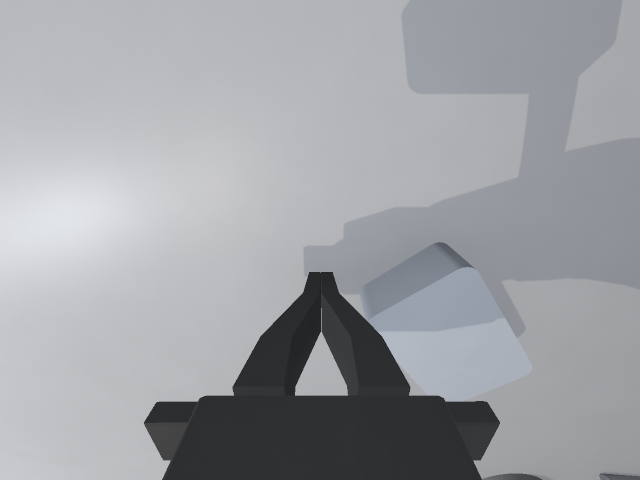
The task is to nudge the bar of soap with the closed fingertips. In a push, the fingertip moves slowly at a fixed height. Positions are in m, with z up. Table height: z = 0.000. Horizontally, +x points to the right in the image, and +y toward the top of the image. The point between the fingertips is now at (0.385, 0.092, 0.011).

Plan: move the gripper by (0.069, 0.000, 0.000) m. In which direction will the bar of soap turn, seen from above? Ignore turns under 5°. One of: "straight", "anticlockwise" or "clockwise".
clockwise

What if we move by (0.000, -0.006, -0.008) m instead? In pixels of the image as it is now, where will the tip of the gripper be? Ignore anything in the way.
(320, 291)
